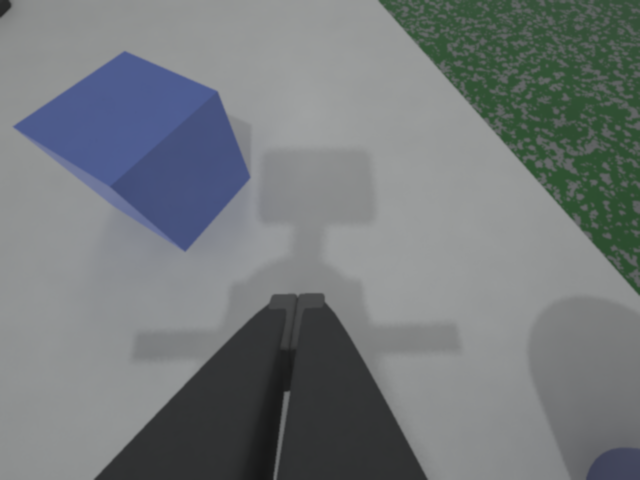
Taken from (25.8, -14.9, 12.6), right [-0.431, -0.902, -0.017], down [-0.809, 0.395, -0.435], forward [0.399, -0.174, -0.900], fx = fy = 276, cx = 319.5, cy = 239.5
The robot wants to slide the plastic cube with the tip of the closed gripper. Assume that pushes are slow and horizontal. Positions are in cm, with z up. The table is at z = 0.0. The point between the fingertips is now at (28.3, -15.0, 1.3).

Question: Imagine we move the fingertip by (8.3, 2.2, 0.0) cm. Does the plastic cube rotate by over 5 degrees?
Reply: Yes

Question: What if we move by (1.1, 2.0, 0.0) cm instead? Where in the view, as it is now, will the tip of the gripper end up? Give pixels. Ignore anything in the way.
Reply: (243, 307)

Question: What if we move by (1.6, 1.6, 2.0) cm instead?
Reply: (233, 277)

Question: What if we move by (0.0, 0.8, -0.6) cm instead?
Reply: (283, 321)
